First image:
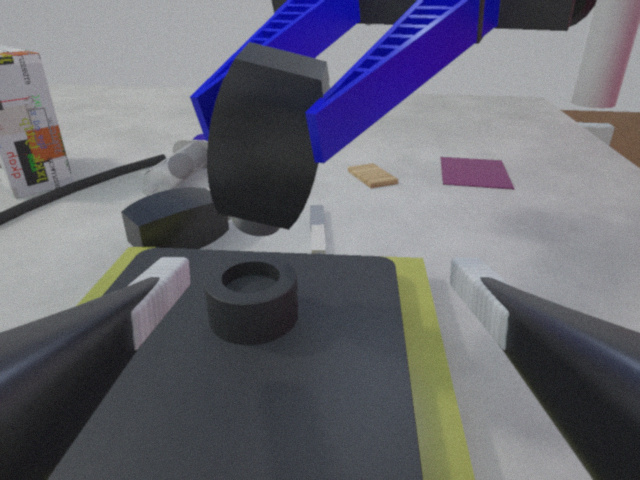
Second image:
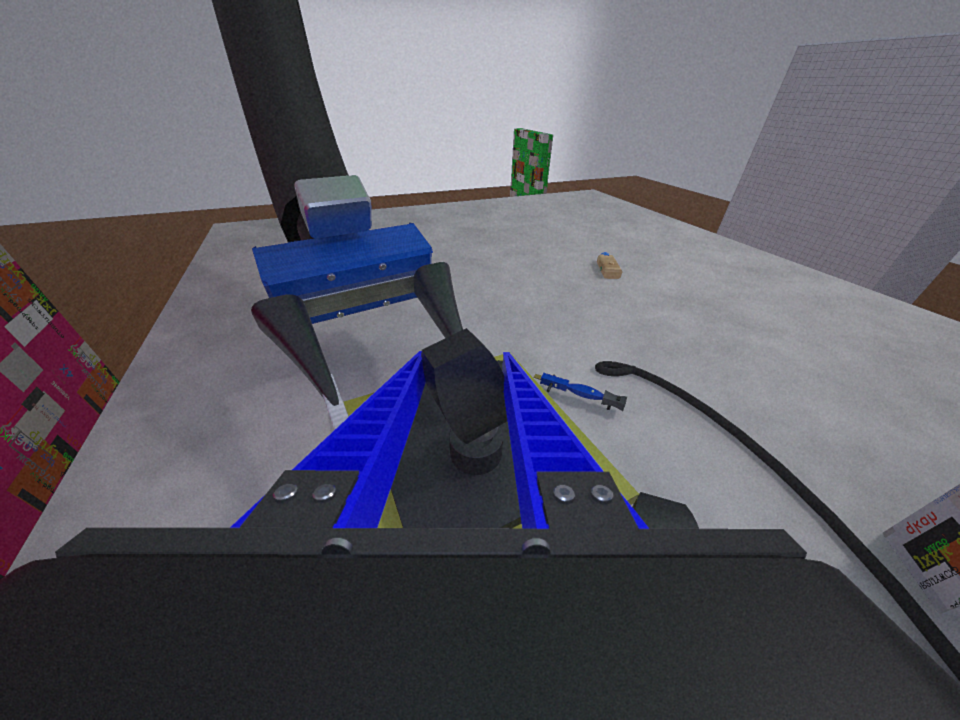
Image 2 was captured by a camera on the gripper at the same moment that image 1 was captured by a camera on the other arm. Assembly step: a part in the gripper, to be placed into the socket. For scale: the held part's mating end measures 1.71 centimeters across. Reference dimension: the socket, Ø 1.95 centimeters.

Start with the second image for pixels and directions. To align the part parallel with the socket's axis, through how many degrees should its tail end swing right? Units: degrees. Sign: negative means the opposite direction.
15

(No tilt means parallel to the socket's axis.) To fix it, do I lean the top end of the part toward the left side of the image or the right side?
Right side

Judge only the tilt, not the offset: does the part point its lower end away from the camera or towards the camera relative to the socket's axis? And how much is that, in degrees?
Towards, 1°

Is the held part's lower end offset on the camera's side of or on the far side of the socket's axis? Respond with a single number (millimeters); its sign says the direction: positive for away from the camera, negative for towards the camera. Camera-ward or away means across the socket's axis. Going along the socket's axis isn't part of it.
-9.3

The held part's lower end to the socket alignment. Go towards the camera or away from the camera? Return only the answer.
Away
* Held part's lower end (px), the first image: (256, 221)
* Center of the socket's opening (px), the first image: (250, 276)
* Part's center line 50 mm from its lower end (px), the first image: (281, 75)
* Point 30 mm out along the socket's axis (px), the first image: (243, 193)
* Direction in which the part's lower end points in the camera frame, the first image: [-0.21, 0.78, 0.59]
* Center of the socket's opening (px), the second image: (476, 434)
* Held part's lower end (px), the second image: (482, 429)
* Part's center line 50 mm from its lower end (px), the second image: (454, 354)
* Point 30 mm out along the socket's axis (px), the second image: (476, 396)
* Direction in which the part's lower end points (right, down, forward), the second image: [0.24, 0.77, 0.59]
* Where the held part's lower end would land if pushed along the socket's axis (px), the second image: (482, 448)
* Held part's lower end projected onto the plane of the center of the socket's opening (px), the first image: (259, 261)
